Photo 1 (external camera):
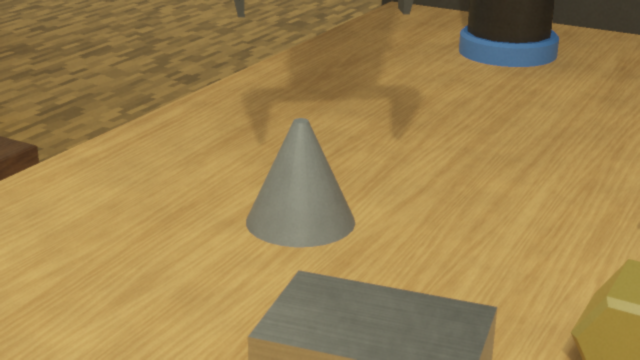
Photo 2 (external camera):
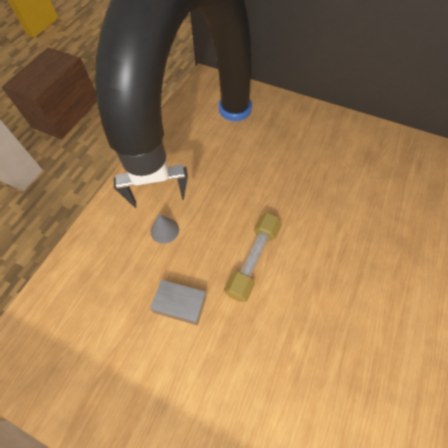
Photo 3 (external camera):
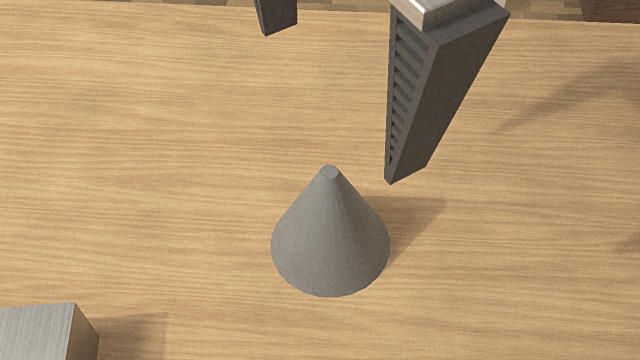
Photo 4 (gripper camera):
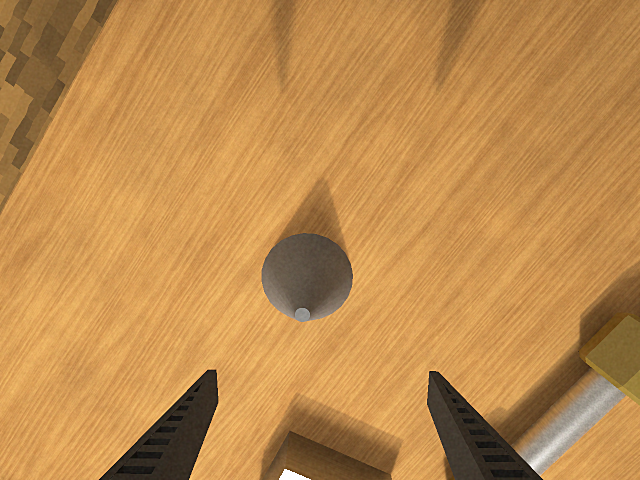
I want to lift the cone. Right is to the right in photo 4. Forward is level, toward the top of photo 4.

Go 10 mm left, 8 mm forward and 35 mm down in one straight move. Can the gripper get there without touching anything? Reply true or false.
true
